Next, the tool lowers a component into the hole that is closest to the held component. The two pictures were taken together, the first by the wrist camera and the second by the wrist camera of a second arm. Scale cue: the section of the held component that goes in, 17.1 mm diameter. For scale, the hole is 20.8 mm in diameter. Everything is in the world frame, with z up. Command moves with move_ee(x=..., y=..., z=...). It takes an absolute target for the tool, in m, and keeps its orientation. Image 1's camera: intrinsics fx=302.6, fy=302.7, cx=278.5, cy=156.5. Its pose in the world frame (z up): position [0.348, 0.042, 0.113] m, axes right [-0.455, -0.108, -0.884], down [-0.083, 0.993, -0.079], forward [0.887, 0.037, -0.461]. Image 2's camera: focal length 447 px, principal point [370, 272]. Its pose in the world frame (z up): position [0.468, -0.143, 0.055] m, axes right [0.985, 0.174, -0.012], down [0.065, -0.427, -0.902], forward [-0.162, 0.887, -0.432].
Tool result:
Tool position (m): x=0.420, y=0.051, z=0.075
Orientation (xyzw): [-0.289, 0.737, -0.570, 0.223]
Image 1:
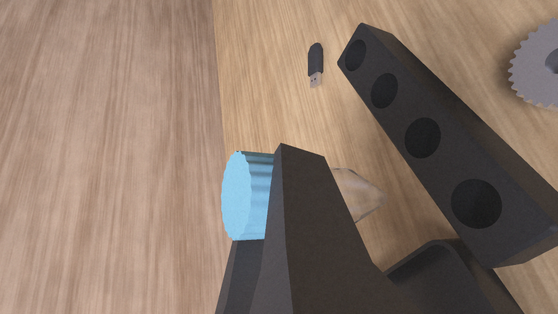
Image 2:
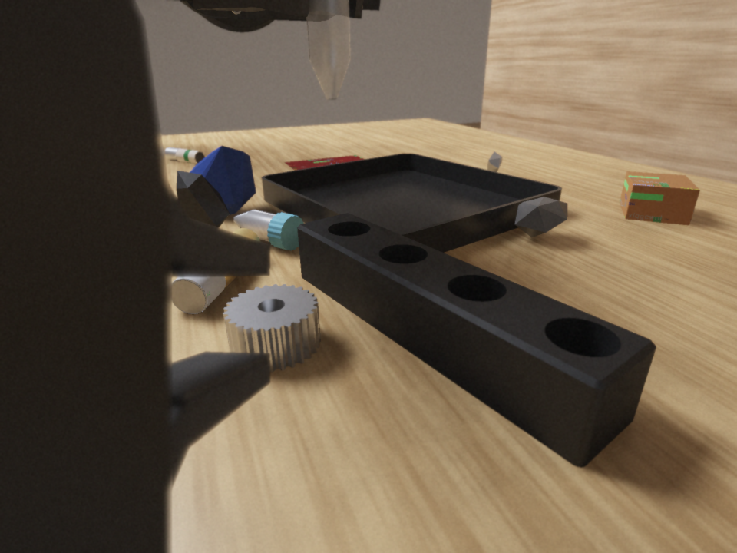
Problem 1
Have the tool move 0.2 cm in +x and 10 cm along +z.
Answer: move_ee(x=0.422, y=0.051, z=0.175)
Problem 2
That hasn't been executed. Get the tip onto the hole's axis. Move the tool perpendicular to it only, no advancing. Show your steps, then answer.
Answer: Now at x=0.420, y=0.051, z=0.075
Move by x=0.005, y=0.002, z=0.000
x: 0.420 + 0.005 = 0.425
y: 0.051 + 0.002 = 0.053
z: 0.075 + 0.000 = 0.075
=> move_ee(x=0.425, y=0.053, z=0.075)
